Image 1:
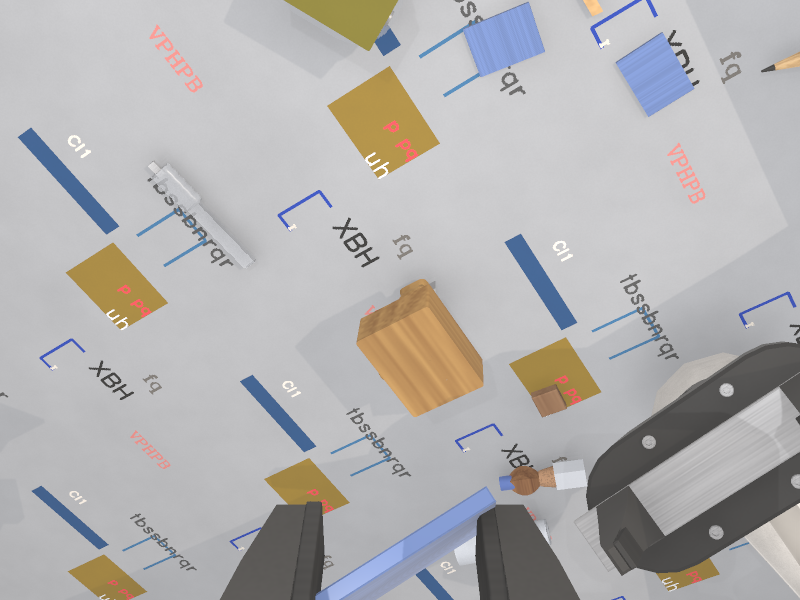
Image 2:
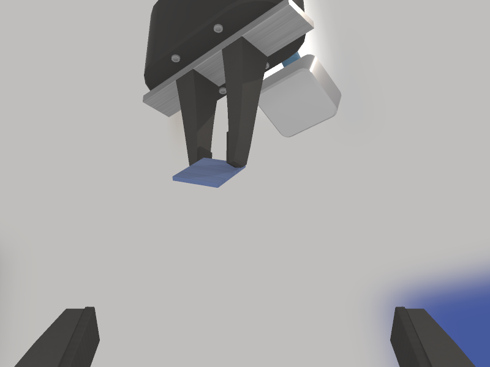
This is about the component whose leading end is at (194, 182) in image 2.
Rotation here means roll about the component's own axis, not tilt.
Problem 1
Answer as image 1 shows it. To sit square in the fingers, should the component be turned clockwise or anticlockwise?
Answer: clockwise
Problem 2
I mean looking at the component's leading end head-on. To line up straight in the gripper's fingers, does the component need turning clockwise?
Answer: no
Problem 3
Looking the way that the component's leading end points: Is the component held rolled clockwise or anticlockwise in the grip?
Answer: anticlockwise
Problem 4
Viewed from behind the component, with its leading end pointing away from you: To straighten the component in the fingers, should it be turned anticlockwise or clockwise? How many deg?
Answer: clockwise, 31°
